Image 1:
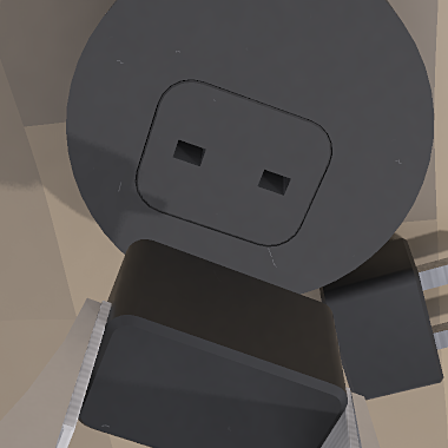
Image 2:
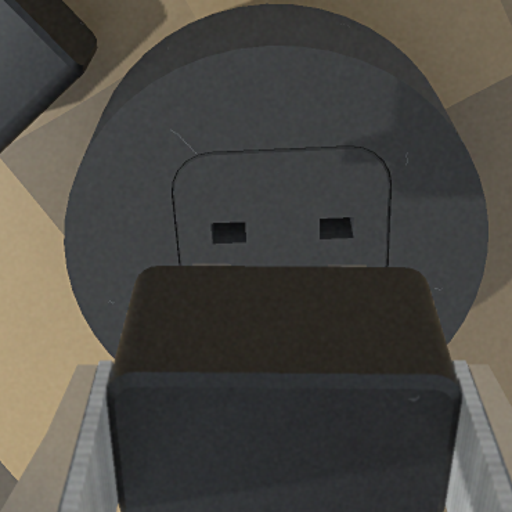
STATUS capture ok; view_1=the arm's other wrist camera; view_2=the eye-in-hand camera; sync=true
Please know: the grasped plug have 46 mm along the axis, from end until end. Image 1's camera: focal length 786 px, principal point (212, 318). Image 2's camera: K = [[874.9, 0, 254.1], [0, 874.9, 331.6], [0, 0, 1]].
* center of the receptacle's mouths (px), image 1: (232, 168)
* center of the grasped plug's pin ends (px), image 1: (217, 272)
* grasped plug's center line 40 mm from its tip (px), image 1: (210, 388)
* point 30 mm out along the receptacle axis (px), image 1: (228, 221)
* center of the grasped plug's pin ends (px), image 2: (279, 273)
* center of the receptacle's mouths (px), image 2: (282, 230)
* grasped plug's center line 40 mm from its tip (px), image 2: (281, 428)
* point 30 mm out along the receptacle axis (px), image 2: (287, 307)
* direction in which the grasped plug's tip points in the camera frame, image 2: [0.01, -0.54, 0.84]
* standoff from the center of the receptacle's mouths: 35 mm
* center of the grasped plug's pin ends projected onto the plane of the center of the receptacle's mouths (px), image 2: (274, 187)
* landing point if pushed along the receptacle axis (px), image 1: (223, 203)
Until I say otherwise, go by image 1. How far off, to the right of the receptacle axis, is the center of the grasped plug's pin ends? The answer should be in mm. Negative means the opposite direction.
-1
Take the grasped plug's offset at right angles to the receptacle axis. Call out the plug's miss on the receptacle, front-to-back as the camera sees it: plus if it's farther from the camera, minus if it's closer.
+10 mm
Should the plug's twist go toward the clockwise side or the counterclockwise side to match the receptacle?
counterclockwise
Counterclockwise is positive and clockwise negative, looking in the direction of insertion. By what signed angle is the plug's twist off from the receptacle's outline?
-3°
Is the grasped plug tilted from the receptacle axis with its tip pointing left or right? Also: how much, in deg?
left, 1°
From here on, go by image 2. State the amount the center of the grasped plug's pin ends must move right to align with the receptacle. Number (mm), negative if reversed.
1
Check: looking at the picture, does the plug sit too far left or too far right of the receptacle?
Too far left
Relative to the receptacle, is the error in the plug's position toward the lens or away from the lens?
Toward the lens
